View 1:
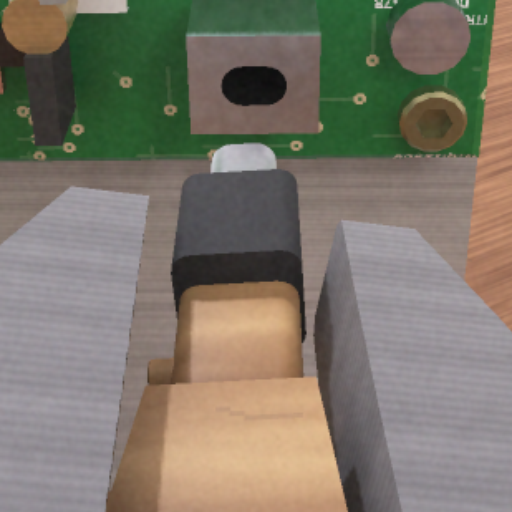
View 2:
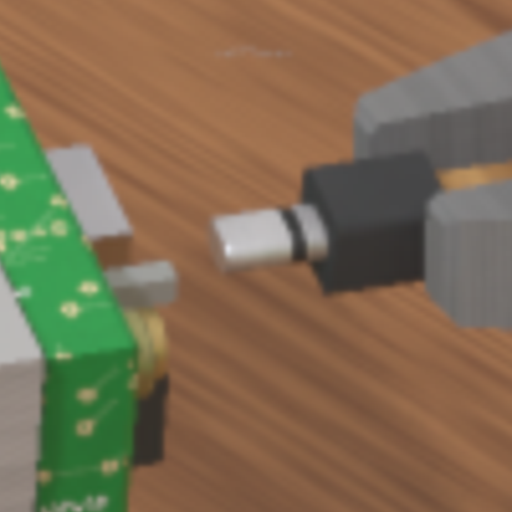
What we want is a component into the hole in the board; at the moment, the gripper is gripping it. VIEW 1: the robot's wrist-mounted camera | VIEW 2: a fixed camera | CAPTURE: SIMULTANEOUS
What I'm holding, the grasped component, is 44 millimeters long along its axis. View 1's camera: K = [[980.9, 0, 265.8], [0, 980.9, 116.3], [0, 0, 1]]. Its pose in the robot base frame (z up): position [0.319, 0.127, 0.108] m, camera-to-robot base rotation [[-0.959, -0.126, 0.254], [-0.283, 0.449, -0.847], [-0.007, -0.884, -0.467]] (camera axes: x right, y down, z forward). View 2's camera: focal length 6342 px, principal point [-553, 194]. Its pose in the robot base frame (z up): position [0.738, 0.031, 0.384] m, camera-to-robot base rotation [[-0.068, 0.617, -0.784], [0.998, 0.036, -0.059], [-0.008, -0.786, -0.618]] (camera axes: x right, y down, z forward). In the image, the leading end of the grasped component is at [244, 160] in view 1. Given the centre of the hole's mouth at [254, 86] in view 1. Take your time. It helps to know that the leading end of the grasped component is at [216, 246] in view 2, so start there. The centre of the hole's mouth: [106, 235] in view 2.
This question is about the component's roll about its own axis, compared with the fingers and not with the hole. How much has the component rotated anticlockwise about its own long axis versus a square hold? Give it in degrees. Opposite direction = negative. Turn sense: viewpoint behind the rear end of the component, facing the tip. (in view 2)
13
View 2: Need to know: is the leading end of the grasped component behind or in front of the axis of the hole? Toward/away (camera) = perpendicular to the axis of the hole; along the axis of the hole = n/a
behind
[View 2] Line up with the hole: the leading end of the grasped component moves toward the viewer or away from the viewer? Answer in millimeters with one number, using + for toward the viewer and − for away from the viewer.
0.8
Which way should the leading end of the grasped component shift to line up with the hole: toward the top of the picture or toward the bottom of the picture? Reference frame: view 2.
up
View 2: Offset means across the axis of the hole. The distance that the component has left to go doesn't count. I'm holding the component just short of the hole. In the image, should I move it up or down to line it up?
up
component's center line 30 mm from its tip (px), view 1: [235, 447]
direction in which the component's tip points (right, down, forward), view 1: [-0.01, -0.47, 0.88]
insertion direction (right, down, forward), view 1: [-0.01, -0.47, 0.88]
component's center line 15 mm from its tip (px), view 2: [395, 219]
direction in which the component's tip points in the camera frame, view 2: [-0.98, 0.14, -0.17]
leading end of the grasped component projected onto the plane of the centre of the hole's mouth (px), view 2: [108, 262]
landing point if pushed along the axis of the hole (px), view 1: [245, 108]
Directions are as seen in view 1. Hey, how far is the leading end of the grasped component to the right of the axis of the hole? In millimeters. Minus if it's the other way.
-0.7
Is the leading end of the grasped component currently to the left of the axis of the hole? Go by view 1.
yes
